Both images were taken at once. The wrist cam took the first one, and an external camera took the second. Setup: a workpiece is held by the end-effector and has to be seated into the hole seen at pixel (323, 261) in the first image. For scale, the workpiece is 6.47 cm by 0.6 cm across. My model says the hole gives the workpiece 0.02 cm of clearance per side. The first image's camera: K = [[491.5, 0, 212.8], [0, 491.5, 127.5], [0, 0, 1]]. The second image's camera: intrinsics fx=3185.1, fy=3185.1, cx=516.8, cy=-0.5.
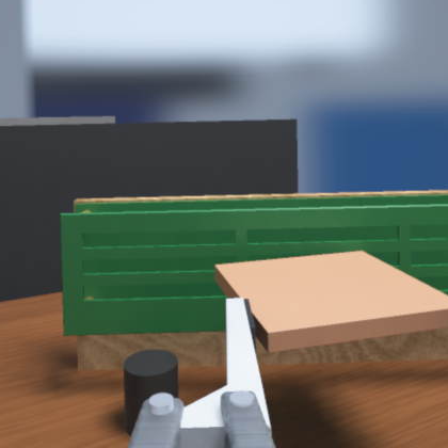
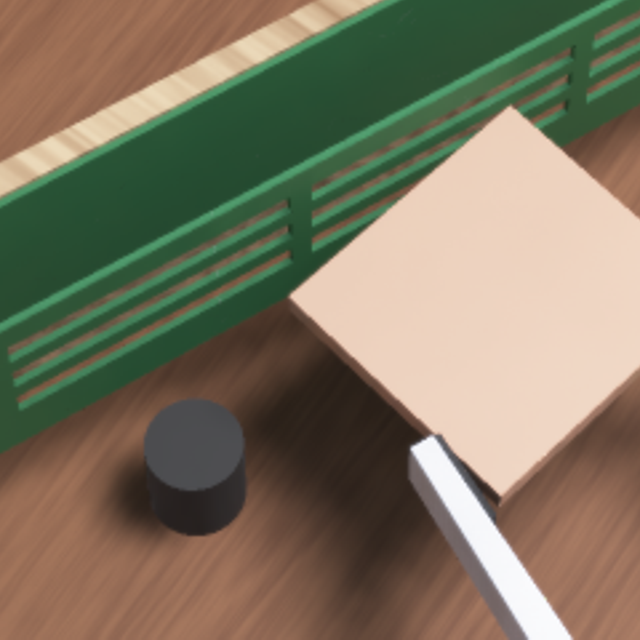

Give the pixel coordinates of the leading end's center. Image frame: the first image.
x=291, y=264
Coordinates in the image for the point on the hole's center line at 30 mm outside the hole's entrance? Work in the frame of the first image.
x=343, y=284
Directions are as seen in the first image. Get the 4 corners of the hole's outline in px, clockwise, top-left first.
x=247, y=255, x=399, y=251, x=399, y=266, x=247, y=270
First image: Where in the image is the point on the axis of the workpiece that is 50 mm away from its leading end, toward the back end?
x=353, y=313
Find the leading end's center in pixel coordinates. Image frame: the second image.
x=400, y=205
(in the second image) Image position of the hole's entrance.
x=443, y=148
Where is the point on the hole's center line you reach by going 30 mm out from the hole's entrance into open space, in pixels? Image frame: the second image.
x=521, y=255
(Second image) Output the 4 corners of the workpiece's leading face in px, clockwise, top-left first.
x=288, y=296, x=509, y=104, x=508, y=118, x=288, y=308
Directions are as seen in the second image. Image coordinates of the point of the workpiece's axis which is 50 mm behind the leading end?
x=573, y=362
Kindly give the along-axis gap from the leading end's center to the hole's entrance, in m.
0.0073 m
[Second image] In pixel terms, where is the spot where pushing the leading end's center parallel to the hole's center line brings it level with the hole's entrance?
x=382, y=179
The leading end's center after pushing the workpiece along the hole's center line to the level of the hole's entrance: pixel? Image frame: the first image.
x=288, y=259
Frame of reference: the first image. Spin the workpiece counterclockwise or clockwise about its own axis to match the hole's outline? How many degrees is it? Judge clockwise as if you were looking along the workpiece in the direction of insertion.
0°
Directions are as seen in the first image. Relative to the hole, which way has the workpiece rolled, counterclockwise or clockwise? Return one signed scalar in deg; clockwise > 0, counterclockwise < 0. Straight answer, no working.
0
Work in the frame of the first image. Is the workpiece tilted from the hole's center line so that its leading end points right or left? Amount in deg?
left, 13°
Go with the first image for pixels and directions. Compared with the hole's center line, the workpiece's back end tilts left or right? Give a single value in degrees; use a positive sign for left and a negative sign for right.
-13
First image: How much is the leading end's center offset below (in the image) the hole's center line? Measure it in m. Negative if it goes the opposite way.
-0.0007
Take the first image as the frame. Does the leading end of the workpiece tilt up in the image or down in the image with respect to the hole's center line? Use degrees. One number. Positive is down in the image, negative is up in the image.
-1
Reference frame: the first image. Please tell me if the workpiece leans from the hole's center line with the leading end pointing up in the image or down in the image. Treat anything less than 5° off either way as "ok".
ok
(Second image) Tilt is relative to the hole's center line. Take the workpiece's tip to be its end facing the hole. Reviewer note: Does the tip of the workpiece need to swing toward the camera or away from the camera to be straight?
The tip needs to swing 5° away from the camera.
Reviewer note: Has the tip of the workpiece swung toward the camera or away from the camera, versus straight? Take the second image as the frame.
The tip has swung 5° toward the camera.
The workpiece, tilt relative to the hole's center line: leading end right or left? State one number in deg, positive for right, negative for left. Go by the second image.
-12
